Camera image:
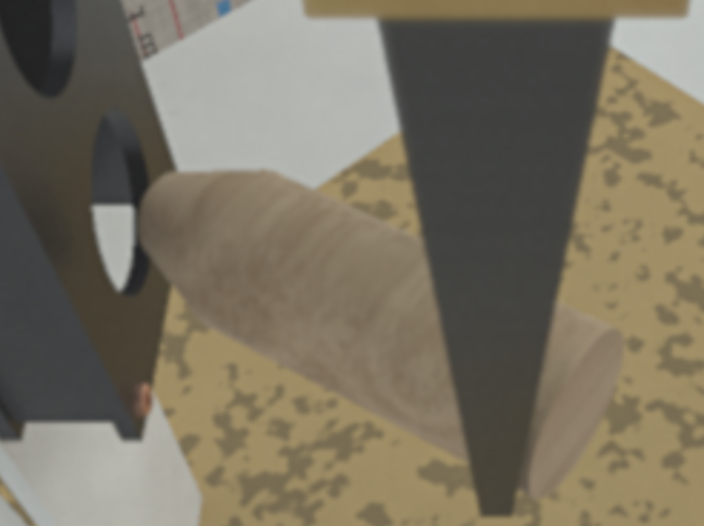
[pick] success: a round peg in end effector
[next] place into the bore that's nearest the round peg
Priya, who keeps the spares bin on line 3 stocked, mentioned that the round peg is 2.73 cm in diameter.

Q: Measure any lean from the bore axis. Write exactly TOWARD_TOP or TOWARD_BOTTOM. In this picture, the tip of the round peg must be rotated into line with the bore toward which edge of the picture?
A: TOWARD_BOTTOM

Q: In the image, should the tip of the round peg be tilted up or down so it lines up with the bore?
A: down

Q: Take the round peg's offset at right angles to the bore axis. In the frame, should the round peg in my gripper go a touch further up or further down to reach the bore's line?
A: up

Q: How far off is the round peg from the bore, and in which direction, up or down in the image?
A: 1.6 mm down

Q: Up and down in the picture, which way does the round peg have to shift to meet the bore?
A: Up

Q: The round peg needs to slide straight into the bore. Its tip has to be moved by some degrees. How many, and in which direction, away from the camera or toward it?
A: 26 degrees, toward the camera.

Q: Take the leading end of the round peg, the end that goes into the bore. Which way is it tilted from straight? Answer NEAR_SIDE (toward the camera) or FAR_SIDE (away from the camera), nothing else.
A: FAR_SIDE

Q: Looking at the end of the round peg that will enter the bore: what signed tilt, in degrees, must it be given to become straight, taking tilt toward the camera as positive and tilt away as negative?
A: 26°

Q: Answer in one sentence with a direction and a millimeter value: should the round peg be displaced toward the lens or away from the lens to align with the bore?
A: It should be displaced 7.3 mm away from the lens.

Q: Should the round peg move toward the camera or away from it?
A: away

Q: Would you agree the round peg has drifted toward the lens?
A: Yes
